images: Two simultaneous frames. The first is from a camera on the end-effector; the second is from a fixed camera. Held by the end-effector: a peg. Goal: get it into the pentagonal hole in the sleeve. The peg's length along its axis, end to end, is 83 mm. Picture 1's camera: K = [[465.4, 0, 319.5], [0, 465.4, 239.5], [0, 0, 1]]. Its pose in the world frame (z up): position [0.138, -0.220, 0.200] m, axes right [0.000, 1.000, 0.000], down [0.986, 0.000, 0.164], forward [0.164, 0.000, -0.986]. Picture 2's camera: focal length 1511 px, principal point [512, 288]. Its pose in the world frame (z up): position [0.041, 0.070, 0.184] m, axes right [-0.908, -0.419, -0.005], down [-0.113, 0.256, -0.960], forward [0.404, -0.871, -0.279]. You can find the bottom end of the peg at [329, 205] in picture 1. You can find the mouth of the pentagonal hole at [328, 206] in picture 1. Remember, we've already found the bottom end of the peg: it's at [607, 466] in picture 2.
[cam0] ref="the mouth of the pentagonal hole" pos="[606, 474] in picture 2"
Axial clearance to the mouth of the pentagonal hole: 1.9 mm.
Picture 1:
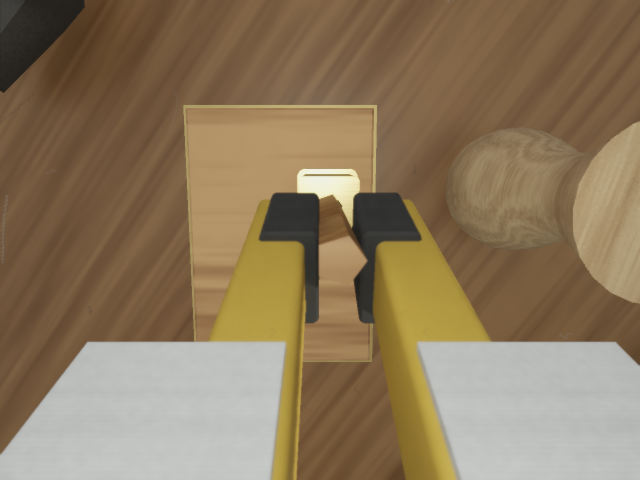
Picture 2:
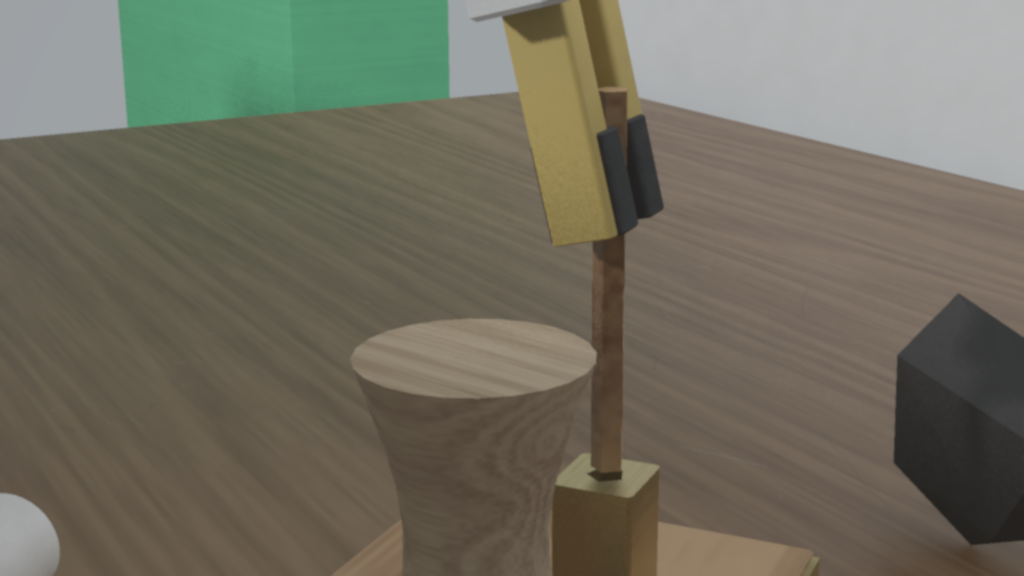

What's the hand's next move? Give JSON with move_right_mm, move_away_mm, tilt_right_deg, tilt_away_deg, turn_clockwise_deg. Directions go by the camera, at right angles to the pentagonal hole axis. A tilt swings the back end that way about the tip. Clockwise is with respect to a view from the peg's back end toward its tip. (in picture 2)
{"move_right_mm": -0.3, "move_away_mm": 0.1, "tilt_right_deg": 0, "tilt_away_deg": 0, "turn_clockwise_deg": 0}
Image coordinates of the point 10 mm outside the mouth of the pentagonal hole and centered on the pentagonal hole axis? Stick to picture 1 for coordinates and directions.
[329, 209]
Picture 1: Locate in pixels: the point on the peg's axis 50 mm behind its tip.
[333, 227]
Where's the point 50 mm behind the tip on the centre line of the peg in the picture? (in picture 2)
[610, 246]
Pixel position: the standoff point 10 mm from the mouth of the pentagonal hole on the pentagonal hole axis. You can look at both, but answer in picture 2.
[606, 432]
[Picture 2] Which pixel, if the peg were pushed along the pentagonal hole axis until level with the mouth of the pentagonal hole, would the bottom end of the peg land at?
[607, 474]
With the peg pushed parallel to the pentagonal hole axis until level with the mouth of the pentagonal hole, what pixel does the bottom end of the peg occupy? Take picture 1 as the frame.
[328, 205]
